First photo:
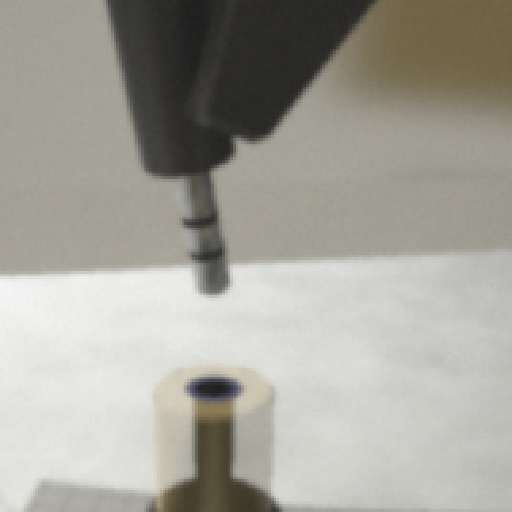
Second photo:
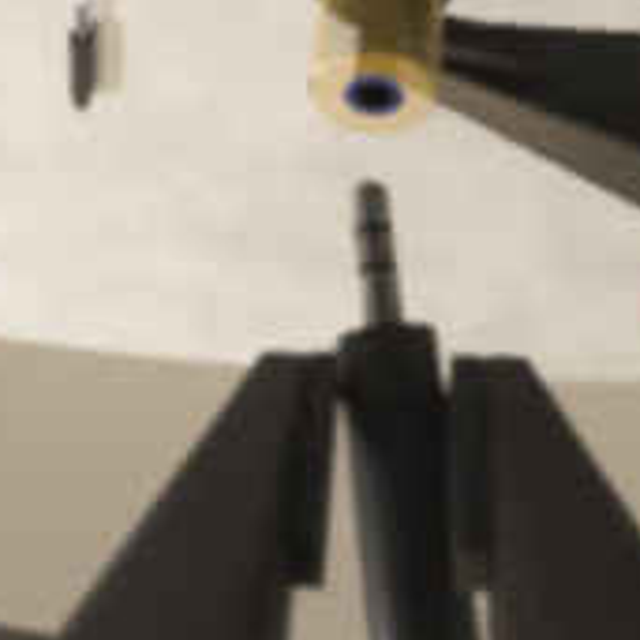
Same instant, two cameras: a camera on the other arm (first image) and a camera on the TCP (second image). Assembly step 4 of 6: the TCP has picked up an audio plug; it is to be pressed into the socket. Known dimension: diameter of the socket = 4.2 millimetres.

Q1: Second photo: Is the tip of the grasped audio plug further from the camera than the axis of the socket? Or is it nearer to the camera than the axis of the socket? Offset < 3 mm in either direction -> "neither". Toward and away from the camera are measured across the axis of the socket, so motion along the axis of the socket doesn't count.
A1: neither
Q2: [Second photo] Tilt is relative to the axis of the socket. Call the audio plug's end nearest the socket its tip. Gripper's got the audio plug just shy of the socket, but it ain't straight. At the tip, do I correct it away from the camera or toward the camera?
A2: Away
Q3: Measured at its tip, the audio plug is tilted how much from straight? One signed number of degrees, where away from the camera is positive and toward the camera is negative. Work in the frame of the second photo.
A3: -12°
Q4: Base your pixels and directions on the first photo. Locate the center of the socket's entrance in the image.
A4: (214, 388)
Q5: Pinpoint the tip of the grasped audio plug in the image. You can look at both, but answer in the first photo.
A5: (214, 289)
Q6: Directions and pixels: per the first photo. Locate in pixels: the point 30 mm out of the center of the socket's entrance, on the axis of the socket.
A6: (214, 87)
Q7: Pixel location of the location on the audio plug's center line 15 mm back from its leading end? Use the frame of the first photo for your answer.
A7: (186, 146)
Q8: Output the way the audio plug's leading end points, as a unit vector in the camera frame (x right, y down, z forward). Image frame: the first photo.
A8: [0.16, 0.85, 0.50]
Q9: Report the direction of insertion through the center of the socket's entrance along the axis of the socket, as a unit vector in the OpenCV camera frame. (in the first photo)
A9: [0.00, 0.95, 0.30]
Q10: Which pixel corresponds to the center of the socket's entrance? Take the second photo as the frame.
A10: (374, 95)
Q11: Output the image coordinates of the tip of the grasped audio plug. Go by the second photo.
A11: (367, 185)
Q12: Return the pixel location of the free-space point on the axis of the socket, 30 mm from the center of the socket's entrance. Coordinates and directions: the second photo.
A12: (354, 382)
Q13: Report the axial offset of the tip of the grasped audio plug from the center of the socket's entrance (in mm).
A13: 10.6
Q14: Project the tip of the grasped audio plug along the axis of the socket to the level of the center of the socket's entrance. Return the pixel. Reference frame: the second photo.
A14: (374, 95)
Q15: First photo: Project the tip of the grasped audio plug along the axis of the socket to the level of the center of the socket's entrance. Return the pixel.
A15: (214, 388)
